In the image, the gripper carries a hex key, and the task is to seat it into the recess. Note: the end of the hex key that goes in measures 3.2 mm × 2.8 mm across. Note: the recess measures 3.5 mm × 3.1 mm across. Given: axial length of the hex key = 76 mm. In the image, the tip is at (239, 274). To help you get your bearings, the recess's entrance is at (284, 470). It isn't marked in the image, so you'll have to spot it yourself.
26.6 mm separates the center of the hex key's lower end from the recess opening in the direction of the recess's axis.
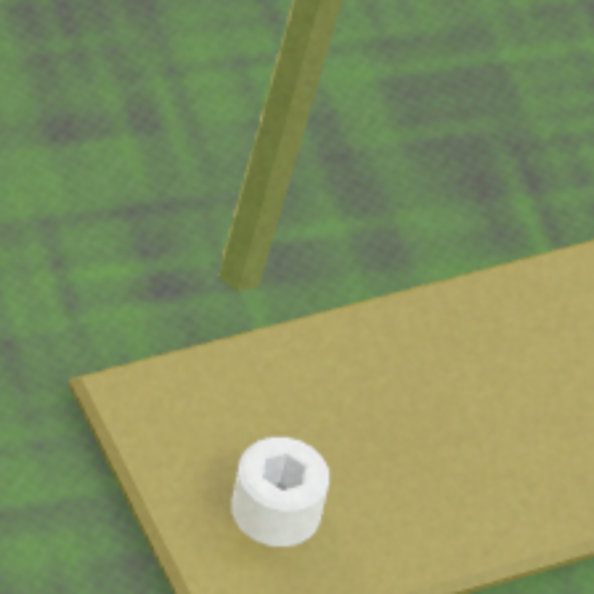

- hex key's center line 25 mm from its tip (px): (304, 46)
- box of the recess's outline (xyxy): [263, 452, 306, 488]
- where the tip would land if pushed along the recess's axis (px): (195, 505)

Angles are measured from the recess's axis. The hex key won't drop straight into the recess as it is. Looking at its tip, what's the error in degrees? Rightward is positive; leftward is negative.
-3°

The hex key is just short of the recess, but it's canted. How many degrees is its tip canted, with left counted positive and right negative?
+3°

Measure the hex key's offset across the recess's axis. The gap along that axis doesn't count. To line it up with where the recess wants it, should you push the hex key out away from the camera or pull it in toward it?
Push out

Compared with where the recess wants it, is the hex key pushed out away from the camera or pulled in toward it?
Pulled in

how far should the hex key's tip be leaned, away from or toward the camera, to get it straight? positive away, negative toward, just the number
-4°

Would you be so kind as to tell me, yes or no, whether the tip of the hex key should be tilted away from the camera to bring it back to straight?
No
